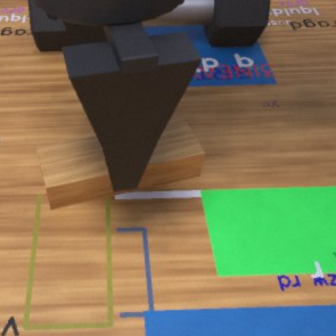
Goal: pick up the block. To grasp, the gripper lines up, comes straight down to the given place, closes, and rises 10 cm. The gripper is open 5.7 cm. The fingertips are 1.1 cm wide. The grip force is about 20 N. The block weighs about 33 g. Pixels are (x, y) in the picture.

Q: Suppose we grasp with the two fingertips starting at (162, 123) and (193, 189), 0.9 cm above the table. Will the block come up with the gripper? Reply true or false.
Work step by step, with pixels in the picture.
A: Way in: clear.
The fingers overlap it by 1.0 cm from their tips.
Width at the pads: 3.1 cm
Once gripped, the pads press on it head-on.
Weight: about 33 g
Center of mass: (119, 162), 3.5 cm horizontally from the middle of where it's gripped
The pads can hold that.
Answer: true
